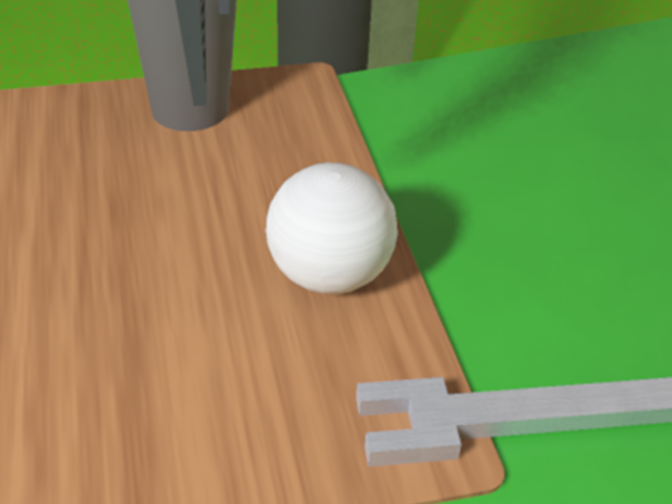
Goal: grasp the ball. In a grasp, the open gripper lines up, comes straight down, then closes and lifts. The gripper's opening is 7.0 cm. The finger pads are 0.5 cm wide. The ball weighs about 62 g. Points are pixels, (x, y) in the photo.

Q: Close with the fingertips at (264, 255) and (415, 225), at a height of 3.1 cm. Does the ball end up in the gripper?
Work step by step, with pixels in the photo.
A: Way in: clear.
The fingers overlap it by 2.6 cm from their tips.
Width at the pads: 5.4 cm
Once gripped, the pads press on it about 20° from head-on.
Weight: about 62 g
Center of mass: (331, 228), 1.1 cm horizontally from the middle of where it's gripped
The pads can hold that.
Answer: Yes.
